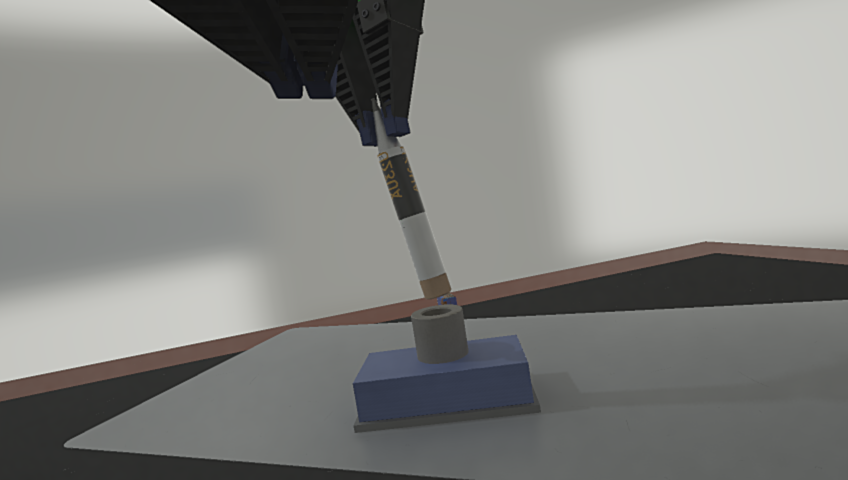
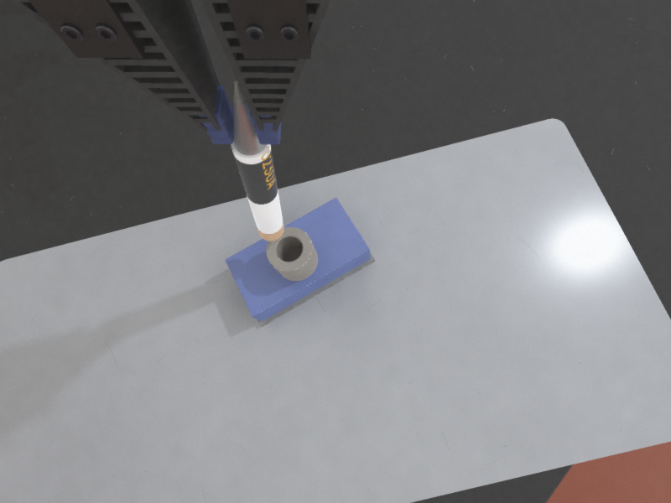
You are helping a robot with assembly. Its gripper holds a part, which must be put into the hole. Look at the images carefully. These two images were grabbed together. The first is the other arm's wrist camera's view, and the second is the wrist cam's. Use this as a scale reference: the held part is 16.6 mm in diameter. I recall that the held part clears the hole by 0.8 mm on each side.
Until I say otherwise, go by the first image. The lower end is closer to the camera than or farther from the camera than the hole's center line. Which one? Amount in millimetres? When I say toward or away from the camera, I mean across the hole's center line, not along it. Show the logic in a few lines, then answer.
The first image: lower end at x=438, y=295, hole at x=436, y=311
The second image: lower end at x=271, y=230, hole at x=288, y=248
Let g be the gap along the axis, d the offset away from the first image's camera, and s the offset to the right in the first image
s ≈ 2.8 mm
In the first image it looks 9.0 mm out along the axis: 0.97 g + 0.24 d = 9.0
In the second image it looks 16.4 mm out along the axis: 0.39 g - 0.92 d + 0.02 s = 16.4
Solving: g = 12.4 mm, d = -12.5 mm
Answer: 12.5 mm closer

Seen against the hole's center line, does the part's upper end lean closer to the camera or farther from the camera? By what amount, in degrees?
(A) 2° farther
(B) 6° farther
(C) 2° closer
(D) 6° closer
A

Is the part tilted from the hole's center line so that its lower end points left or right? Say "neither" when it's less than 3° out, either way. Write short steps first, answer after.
Lower end at x=438, y=295
50 mm back along its center line: x=411, y=213
If it were straight, that would be at x=425, y=210
The difference has a component of 14.7 px left
At about 1.73 px/mm, that's 14.7 / 1.73 = 8.5 mm
Its upper end leans asin(8.5 / 50) = 10° that way, so its lower end points right
Answer: Right

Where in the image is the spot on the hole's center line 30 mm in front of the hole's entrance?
x=429, y=263

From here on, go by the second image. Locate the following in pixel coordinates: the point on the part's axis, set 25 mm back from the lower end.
x=267, y=212

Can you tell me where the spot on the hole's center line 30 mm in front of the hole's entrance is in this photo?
x=277, y=232

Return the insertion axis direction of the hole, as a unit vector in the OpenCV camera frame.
[0.10, 0.31, 0.94]

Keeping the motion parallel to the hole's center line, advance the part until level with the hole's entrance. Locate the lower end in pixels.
x=276, y=236

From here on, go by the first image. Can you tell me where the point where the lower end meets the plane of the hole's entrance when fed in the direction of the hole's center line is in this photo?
x=441, y=315

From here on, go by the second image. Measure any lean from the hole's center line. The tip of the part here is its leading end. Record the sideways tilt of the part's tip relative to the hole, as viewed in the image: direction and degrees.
Left, 9°

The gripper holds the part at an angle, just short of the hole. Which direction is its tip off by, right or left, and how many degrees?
Left, 9 degrees
